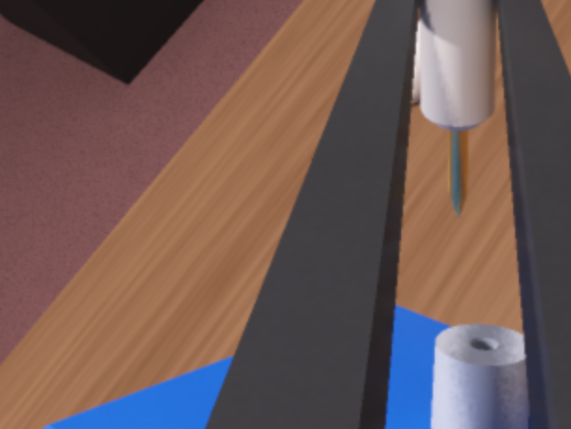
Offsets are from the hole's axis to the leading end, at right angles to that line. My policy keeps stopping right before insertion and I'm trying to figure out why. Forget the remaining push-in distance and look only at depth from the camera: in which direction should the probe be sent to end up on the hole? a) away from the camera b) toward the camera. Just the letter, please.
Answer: b
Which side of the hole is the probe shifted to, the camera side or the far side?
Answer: The far side, 1.8 mm.
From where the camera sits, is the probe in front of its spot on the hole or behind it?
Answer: behind
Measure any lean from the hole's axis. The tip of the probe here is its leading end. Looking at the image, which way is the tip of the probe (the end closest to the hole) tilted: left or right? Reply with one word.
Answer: right
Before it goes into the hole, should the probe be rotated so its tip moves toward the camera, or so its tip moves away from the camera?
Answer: It should be rotated so its tip moves toward the camera.
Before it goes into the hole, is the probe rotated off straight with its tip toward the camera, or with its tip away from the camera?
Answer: It's rotated with its tip away from the camera.
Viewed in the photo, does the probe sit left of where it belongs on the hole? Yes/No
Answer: Yes
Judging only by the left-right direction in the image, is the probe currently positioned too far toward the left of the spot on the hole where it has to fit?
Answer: Yes
